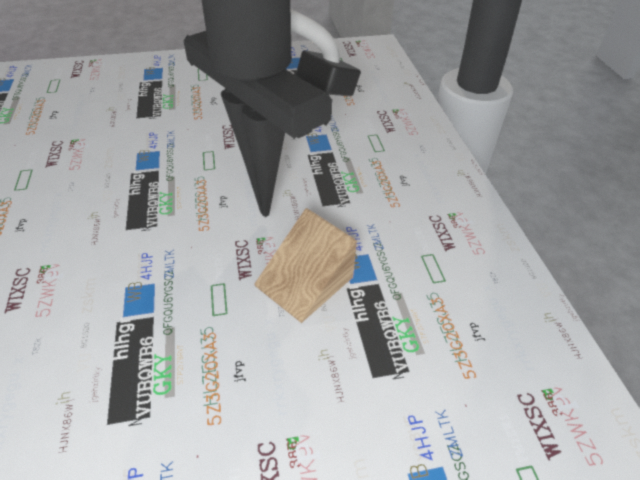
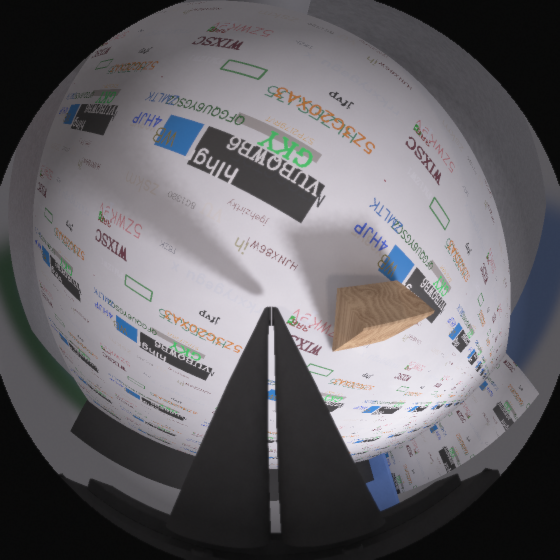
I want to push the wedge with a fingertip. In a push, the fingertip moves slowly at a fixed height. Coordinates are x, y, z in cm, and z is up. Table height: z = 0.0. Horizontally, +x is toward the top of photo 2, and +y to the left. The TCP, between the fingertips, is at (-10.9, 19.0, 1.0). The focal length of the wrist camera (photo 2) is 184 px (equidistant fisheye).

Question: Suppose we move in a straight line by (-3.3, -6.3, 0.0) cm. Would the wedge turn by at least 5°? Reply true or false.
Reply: true

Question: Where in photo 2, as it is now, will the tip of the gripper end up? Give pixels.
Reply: (347, 338)

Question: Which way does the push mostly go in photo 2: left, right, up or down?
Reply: right

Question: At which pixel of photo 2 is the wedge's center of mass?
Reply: (374, 319)

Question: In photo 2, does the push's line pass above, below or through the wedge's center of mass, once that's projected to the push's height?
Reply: Below it

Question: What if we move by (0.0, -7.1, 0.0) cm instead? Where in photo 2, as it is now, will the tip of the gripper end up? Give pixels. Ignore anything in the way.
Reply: (365, 305)
